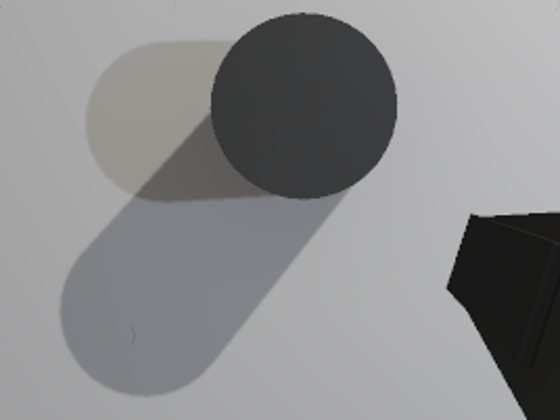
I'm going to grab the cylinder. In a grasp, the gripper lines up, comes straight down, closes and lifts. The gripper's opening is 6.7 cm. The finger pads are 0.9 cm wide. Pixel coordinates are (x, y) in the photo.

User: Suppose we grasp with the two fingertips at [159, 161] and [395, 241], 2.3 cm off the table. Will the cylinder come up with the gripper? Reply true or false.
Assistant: false
